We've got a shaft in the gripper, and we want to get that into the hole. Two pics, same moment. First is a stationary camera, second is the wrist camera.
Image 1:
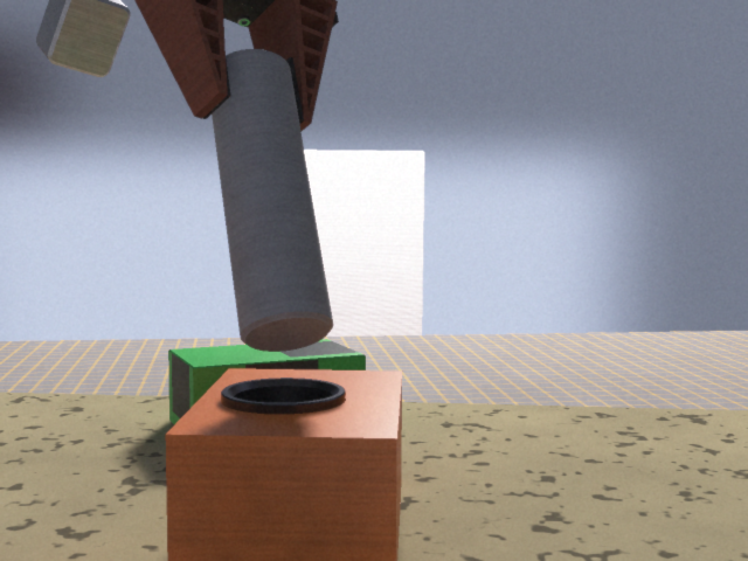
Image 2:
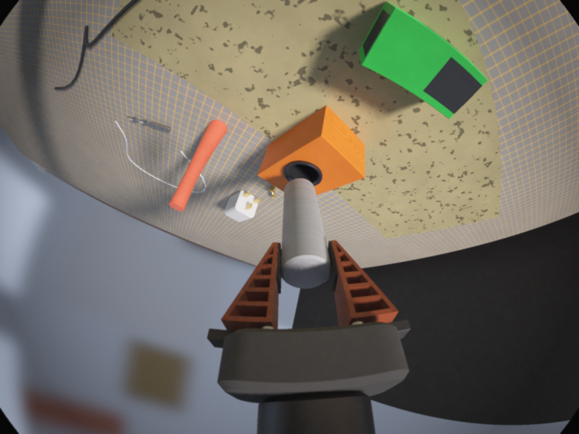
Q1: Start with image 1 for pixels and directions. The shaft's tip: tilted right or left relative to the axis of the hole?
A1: right
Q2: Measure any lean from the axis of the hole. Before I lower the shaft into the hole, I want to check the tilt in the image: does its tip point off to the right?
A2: Yes
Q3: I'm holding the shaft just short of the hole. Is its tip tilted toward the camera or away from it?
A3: Toward the camera.
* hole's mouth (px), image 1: (283, 390)
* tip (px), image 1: (287, 335)
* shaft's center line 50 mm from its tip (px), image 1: (267, 197)
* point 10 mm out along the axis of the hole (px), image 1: (283, 358)
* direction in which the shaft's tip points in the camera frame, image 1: [0.17, 0.90, -0.41]
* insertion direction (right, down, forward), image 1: [-0.01, 0.99, 0.11]
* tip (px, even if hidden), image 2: (299, 191)
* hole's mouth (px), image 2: (302, 175)
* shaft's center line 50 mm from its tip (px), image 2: (302, 222)
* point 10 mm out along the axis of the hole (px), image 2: (300, 184)
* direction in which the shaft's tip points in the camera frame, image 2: [0.00, -0.56, 0.83]
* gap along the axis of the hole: 18 mm
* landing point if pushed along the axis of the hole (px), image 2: (302, 177)
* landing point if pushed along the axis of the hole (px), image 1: (287, 390)
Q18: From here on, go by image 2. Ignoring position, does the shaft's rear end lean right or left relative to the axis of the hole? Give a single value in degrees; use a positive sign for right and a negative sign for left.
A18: +8
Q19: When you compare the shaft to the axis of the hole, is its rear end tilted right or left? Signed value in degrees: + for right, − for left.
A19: +8
